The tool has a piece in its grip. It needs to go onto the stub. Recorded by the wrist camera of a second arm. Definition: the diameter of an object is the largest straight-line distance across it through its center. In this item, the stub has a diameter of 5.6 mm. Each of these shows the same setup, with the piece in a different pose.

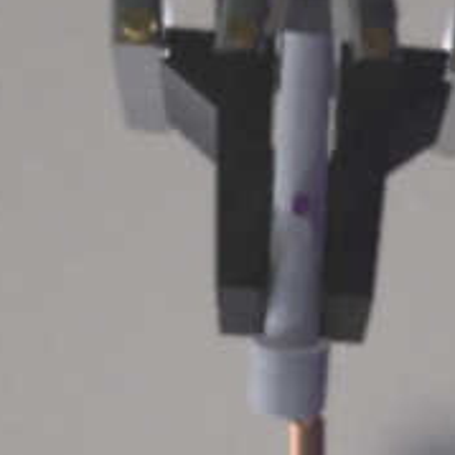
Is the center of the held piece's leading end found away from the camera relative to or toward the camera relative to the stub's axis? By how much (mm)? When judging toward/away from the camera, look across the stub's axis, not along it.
toward, 0.7 mm
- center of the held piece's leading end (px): (287, 405)
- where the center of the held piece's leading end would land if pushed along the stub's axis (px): (287, 415)

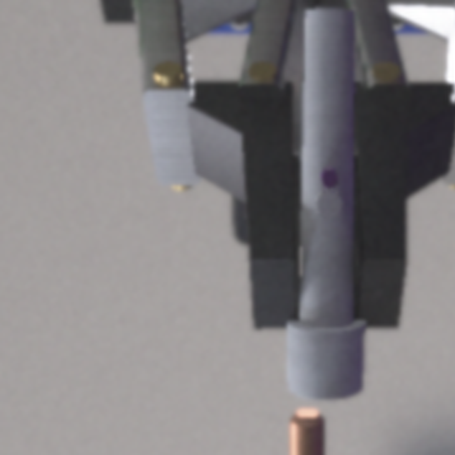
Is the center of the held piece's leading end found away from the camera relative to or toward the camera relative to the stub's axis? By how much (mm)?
away, 0.1 mm
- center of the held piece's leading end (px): (325, 388)
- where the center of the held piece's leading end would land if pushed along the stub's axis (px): (325, 413)

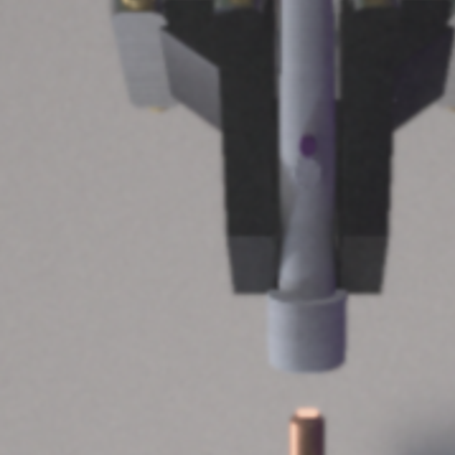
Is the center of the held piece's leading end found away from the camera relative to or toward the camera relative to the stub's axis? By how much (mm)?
0.0 mm
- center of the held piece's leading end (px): (307, 361)
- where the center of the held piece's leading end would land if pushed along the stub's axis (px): (307, 413)
